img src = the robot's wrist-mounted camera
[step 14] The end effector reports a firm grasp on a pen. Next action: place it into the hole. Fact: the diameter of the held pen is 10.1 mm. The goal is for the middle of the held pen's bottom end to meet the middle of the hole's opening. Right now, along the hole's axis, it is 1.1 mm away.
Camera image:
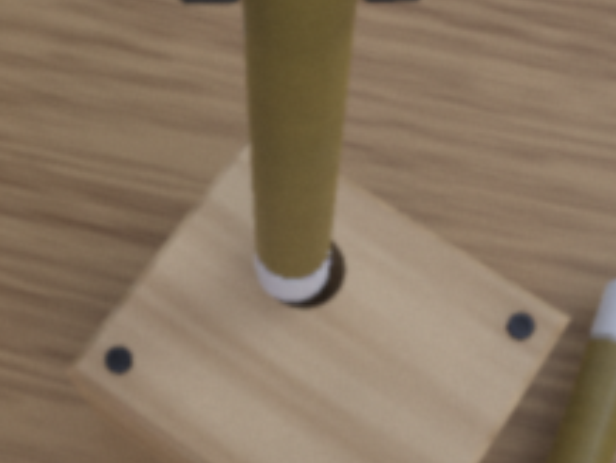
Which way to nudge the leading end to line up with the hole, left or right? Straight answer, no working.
Right
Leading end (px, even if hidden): (292, 268)
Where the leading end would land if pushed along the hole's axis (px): (292, 271)
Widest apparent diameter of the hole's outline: 83 px
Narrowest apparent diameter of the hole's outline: 79 px
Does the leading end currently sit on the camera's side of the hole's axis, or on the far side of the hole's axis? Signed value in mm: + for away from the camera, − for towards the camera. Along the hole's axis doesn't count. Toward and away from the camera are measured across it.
-0.4
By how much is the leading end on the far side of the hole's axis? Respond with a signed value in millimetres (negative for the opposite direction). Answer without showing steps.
-0.4
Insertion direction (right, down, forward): [0.01, 0.50, 0.86]
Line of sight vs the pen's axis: 17 degrees
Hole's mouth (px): (304, 269)
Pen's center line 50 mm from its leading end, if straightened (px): (295, 133)
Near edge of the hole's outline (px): (302, 308)
